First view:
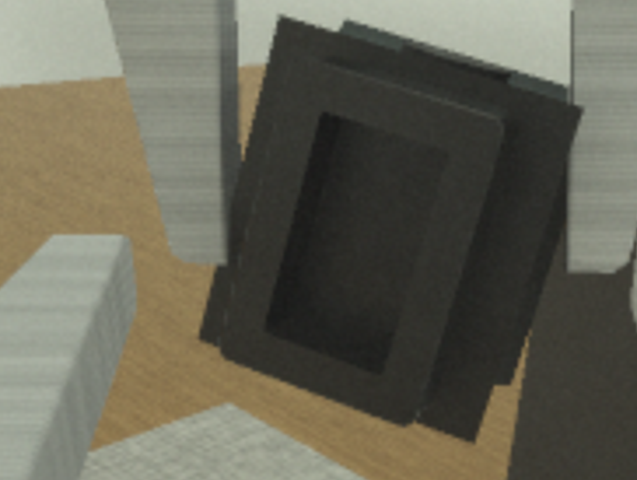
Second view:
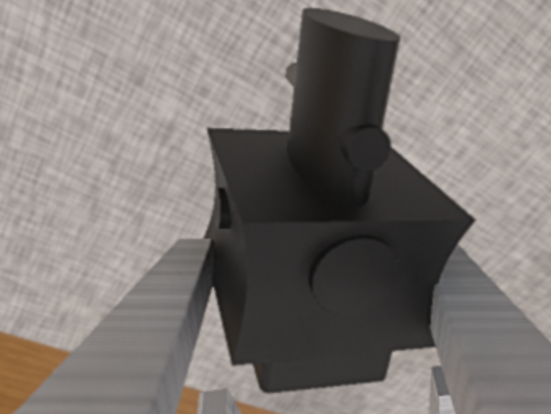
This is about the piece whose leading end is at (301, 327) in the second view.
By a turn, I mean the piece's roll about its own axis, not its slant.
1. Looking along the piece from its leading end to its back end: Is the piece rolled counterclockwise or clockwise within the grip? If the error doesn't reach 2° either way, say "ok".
clockwise

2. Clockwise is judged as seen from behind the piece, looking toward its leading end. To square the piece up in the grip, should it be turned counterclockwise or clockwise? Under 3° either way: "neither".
clockwise

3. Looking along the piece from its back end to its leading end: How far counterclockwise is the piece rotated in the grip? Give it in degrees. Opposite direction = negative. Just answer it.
16.6
